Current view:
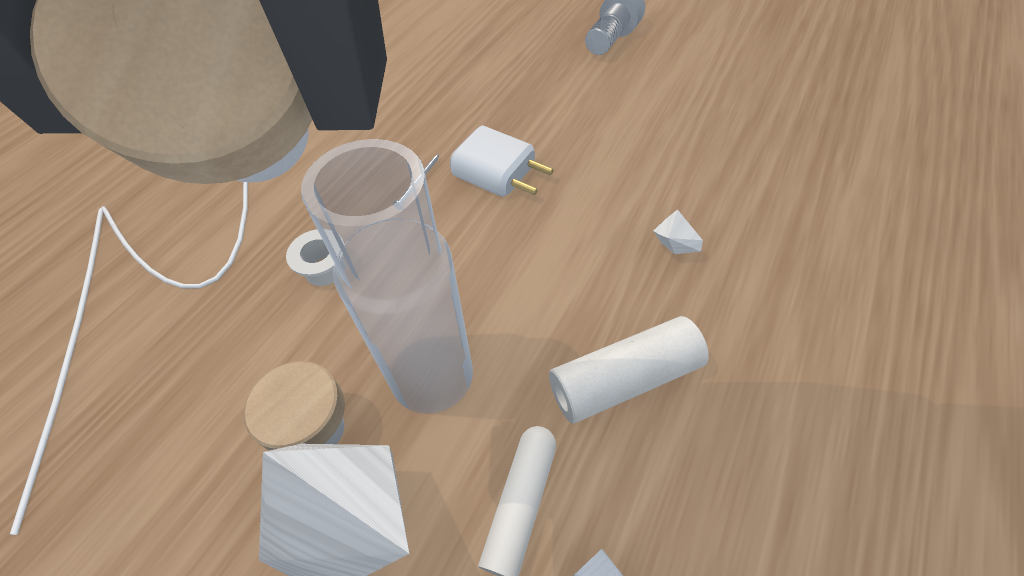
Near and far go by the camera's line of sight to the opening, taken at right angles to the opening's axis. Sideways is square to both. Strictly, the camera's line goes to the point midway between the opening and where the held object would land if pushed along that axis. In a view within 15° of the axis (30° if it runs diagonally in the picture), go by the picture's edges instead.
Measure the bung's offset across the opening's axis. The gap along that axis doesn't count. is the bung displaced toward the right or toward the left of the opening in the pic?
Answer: toward the left

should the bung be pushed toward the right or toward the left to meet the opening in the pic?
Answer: toward the right

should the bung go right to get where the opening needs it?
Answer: yes

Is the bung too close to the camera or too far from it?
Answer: Too close

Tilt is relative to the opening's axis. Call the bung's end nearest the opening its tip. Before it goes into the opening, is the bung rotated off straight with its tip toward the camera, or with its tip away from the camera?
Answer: It's rotated with its tip away from the camera.

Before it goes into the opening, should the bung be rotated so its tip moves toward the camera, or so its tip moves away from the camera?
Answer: It should be rotated so its tip moves toward the camera.
